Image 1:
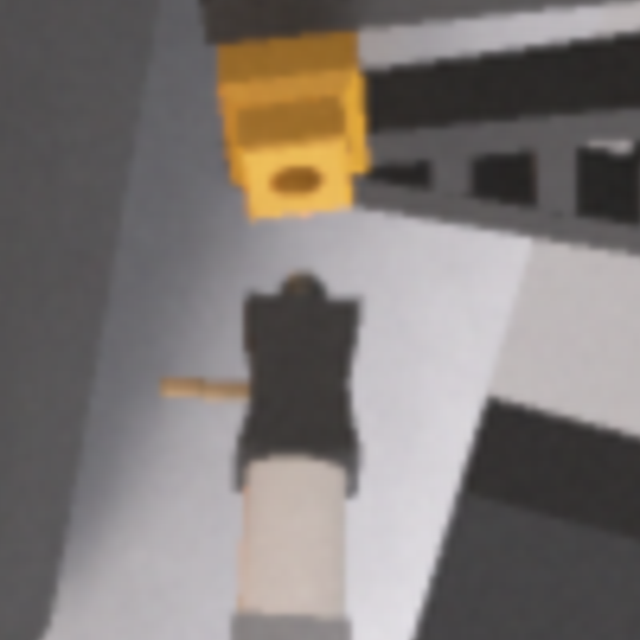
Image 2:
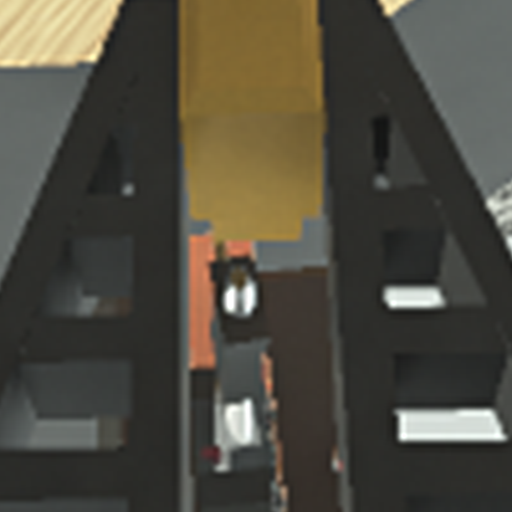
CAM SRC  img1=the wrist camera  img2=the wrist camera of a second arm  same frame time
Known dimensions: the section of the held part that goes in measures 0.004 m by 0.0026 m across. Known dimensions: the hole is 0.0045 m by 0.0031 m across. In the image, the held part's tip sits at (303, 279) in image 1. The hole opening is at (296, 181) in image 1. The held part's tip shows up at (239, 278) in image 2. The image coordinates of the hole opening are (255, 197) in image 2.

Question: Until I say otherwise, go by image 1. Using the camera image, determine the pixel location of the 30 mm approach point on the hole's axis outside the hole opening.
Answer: (305, 437)
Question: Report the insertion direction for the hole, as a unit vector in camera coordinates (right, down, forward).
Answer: [0.03, -0.81, 0.58]
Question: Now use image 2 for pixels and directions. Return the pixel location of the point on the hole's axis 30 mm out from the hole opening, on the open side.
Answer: (260, 343)
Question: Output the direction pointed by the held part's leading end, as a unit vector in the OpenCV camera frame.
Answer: [-0.04, -0.54, -0.84]
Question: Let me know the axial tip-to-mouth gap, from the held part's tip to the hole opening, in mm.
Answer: 15
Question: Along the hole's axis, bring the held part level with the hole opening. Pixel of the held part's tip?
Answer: (234, 202)
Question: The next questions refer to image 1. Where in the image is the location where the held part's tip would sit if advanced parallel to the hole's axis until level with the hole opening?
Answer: (299, 163)
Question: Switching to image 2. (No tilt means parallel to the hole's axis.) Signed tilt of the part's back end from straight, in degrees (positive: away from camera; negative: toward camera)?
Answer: +3°
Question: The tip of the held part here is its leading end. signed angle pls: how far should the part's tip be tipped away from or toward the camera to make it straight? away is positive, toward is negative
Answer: +3°
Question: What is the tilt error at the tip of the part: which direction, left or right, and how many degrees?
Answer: Right, 2°
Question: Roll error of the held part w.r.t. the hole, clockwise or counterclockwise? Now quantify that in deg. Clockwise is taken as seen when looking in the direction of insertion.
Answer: Hard to tell from this view: probably between 23° clockwise and 7° counterclockwise. A closer look or another angle would help.
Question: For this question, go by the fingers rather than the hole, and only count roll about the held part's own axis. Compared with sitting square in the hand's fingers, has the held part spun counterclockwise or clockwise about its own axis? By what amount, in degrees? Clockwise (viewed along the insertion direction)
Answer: Can't tell exactly from this view: probably between 25° clockwise and 5° counterclockwise. A closer look or another angle would help.
